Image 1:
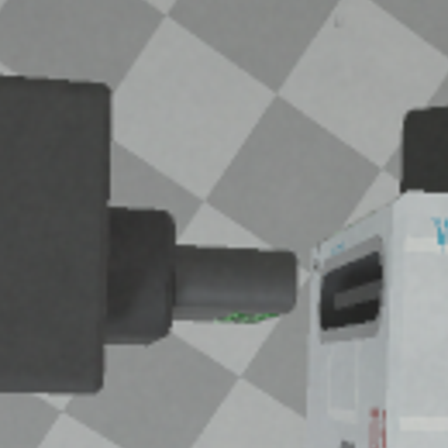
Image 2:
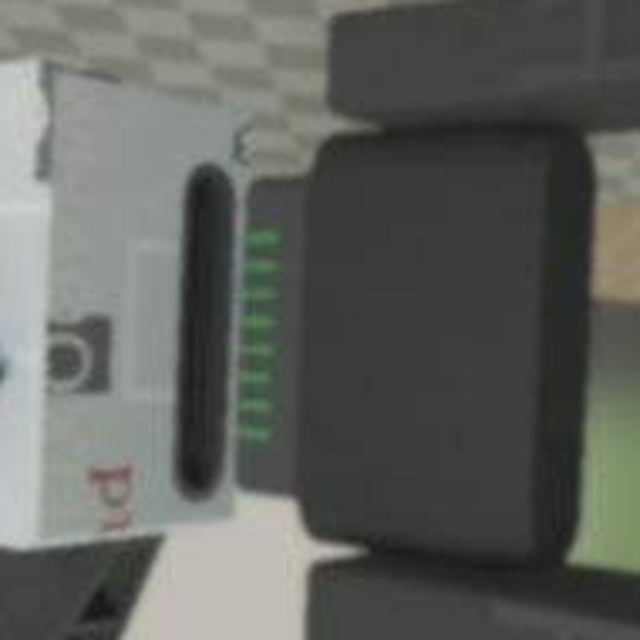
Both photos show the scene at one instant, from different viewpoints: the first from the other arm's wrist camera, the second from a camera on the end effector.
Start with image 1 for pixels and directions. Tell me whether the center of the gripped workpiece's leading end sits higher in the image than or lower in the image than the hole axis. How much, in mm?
0 mm

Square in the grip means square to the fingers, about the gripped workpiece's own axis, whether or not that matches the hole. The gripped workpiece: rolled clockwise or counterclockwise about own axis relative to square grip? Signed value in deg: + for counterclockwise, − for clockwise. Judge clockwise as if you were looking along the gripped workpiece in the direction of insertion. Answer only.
0

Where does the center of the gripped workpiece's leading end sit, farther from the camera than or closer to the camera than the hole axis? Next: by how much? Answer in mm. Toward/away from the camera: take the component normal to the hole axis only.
0 mm

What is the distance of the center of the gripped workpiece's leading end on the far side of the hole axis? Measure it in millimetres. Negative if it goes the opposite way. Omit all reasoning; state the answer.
0

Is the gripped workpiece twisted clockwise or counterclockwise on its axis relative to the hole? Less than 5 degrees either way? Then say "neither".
neither

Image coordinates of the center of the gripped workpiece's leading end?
(273, 291)

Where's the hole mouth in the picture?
(347, 294)

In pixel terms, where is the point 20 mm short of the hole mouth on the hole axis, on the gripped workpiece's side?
(92, 282)

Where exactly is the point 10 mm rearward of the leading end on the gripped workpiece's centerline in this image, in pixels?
(145, 285)

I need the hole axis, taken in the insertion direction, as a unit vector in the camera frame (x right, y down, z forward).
[0.97, 0.03, 0.24]

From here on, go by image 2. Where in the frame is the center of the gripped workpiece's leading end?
(253, 335)

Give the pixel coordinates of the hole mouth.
(204, 333)

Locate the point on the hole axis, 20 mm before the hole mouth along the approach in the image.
(380, 340)

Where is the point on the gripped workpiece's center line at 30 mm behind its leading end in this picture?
(548, 348)

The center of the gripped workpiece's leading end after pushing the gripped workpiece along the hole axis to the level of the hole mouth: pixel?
(204, 333)

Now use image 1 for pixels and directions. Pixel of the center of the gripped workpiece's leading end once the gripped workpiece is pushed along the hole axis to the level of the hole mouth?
(347, 294)
